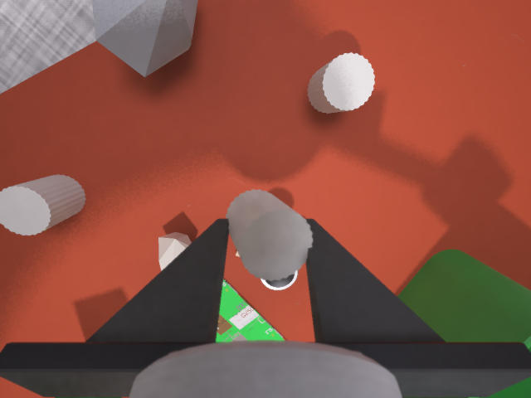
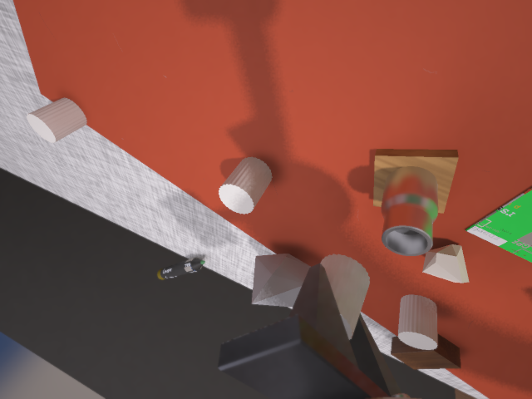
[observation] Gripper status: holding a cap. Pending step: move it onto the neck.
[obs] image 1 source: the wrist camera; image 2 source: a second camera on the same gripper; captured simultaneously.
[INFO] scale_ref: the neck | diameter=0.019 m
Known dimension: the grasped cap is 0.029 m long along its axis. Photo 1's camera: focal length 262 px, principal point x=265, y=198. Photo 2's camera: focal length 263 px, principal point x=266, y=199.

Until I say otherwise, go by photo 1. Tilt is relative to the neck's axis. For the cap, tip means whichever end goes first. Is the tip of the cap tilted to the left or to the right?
The tip is tilted to the left.

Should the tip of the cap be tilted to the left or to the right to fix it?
The tip should be tilted to the right.

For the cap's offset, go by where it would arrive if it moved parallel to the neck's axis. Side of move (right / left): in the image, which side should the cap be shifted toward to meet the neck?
Right

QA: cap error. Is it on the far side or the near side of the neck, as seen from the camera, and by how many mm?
Near side, 33.5 mm

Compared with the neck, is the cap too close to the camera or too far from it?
Too close

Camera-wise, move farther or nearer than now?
Farther
